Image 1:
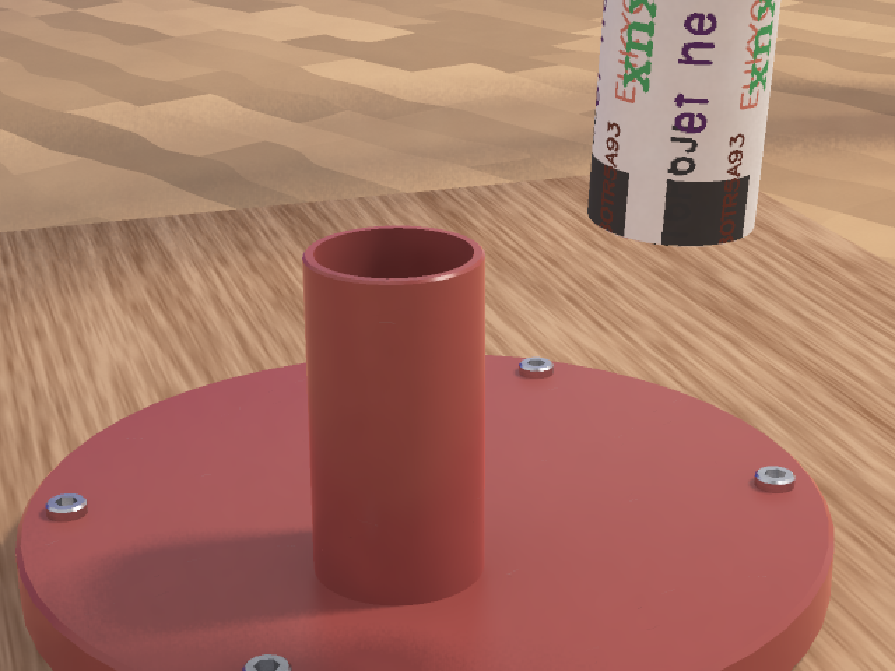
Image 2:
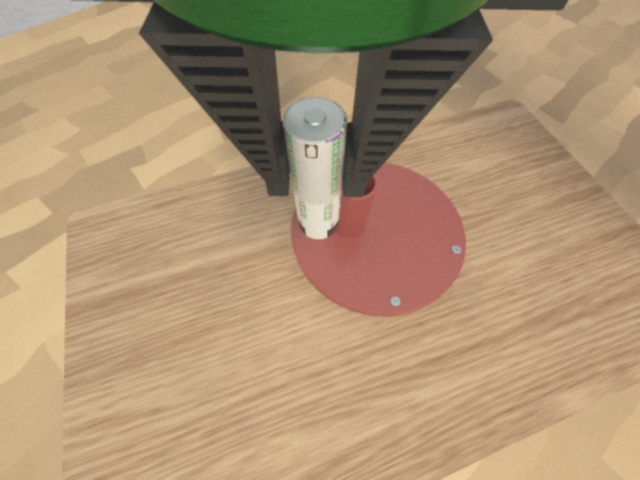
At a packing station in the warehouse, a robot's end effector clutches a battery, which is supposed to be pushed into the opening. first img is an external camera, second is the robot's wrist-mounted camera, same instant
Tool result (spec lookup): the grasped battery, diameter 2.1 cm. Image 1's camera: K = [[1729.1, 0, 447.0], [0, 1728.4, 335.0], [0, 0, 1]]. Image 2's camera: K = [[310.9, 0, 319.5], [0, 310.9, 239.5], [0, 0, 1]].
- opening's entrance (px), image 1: x=393, y=252
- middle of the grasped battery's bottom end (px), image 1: x=670, y=220
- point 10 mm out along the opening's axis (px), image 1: x=392, y=184
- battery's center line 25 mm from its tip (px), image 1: x=689, y=24
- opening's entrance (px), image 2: x=356, y=181
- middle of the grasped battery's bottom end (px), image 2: x=318, y=221
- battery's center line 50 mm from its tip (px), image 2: x=316, y=159
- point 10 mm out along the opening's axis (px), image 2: x=359, y=170
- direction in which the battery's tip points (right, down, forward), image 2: [0.01, 0.42, 0.91]
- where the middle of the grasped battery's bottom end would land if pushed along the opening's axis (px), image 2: x=318, y=232
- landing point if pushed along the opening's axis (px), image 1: x=666, y=310

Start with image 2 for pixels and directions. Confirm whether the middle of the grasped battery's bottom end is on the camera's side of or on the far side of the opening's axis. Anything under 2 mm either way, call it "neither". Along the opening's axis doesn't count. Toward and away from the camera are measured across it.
camera's side

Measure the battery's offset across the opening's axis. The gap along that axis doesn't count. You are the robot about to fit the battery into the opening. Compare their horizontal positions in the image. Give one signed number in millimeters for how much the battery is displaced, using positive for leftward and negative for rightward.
+18.9 mm

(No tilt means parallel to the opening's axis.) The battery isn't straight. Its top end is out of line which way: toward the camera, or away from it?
toward

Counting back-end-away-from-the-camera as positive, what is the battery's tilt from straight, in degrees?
-3 degrees

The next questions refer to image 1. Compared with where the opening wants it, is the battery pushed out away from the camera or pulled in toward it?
Pulled in

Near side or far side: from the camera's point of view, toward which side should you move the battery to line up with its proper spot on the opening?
Far side

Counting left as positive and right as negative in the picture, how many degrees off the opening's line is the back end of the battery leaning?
-3°
